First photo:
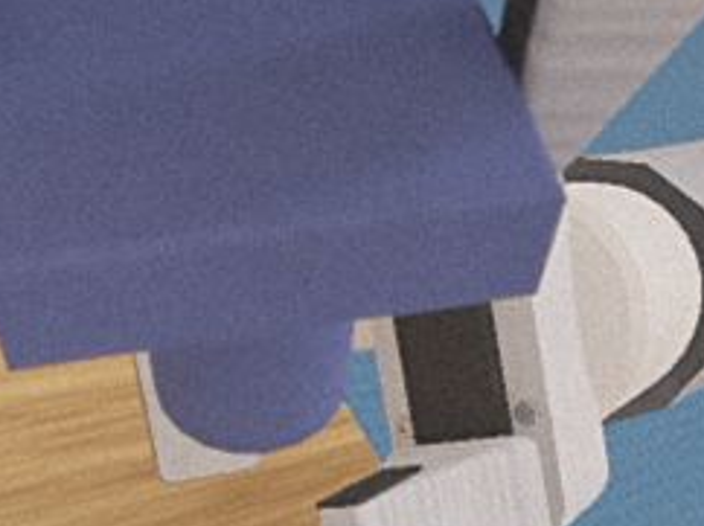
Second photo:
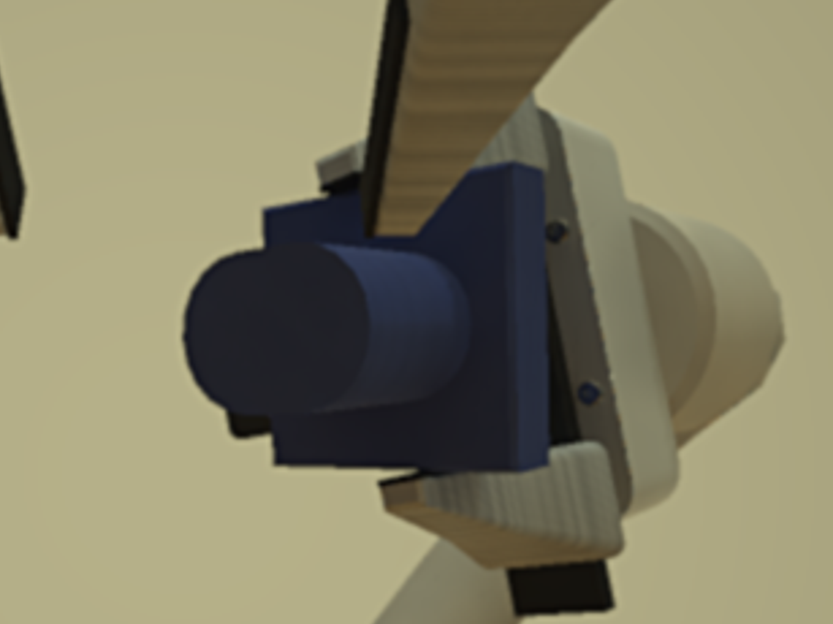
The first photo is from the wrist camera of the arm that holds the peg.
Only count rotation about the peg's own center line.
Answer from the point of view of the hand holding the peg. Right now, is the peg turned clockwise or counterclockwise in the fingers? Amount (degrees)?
counterclockwise, 10°
